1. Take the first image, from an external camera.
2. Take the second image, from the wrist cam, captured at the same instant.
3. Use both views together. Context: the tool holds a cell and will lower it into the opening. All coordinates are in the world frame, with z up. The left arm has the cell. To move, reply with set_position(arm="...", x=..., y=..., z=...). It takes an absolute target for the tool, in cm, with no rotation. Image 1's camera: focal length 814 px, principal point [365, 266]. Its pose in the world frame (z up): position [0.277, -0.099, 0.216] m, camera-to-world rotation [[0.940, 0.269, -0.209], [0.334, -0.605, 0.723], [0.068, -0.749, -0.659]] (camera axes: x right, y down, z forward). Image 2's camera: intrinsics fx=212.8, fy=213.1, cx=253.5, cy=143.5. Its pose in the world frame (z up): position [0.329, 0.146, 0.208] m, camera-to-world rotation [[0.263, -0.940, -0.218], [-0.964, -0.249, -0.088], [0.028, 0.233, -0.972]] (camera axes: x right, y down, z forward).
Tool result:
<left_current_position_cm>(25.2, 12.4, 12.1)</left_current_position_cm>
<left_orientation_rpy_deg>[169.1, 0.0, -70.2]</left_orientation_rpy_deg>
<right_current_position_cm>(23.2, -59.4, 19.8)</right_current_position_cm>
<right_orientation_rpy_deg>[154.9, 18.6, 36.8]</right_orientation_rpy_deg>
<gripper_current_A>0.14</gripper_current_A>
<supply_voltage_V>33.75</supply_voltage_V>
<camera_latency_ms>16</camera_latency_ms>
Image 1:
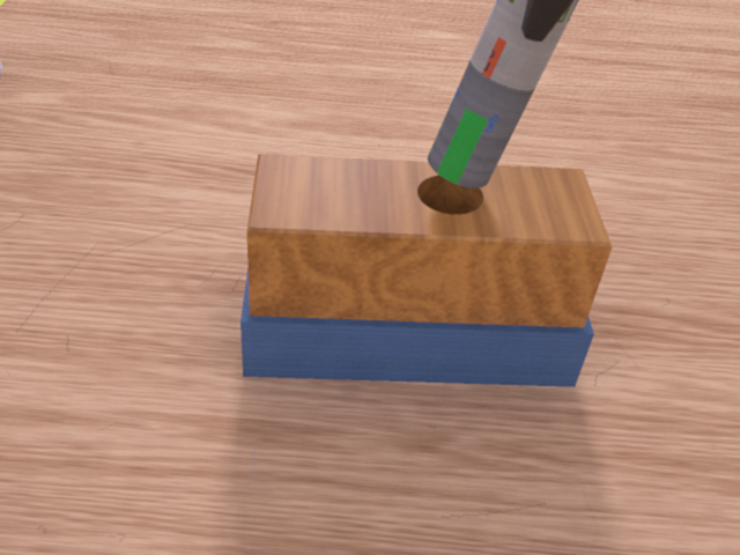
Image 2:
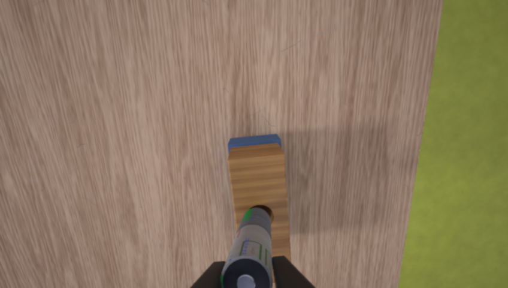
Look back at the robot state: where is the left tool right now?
(25.2, 12.4, 12.1)

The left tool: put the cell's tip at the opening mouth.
set_position(arm="left", x=25.2, y=12.1, z=11.3)
